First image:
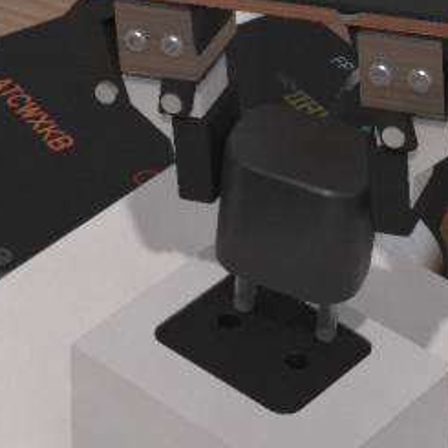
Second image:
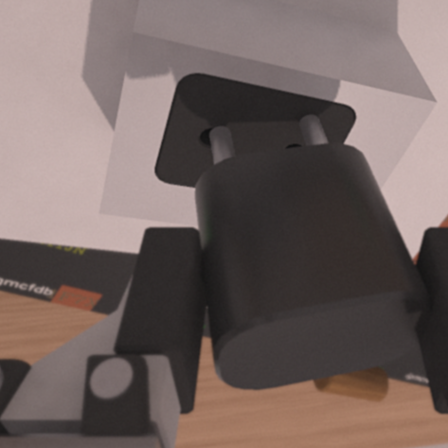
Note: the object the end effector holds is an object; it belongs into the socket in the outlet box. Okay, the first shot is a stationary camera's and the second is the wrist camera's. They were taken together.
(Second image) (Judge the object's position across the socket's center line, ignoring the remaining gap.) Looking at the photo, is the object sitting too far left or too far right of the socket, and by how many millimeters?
Too far right, 2.9 mm
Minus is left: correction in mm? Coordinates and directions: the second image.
-2.9 mm
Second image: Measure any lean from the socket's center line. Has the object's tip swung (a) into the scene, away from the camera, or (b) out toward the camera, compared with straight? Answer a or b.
b
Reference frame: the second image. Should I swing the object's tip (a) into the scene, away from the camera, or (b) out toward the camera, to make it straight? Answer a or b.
a
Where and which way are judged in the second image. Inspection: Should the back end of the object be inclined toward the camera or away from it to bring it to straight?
The back end should be inclined 3° toward the camera.
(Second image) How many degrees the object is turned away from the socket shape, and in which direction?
19° counterclockwise
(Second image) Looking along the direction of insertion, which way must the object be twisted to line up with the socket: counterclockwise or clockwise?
clockwise
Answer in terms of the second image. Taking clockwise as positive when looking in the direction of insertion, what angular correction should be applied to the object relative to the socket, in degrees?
19°
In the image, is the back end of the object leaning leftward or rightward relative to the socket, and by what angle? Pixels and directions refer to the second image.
Rightward, 5°
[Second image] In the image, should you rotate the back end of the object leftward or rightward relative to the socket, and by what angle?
Leftward, 5°
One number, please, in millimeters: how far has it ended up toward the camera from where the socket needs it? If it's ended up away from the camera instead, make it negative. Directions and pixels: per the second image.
+6.0 mm
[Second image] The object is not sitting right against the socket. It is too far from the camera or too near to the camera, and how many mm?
Too near to the camera, by 6.0 mm.
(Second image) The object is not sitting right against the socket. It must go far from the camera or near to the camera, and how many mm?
Far from the camera, by 6.0 mm.
